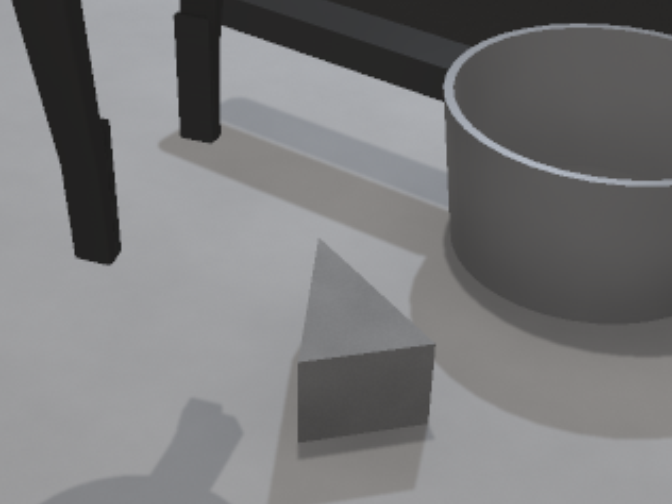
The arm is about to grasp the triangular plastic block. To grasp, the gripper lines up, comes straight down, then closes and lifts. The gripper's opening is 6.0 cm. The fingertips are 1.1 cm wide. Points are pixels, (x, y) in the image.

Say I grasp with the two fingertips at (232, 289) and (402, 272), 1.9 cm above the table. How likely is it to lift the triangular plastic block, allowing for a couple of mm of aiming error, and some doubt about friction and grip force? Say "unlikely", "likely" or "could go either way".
likely
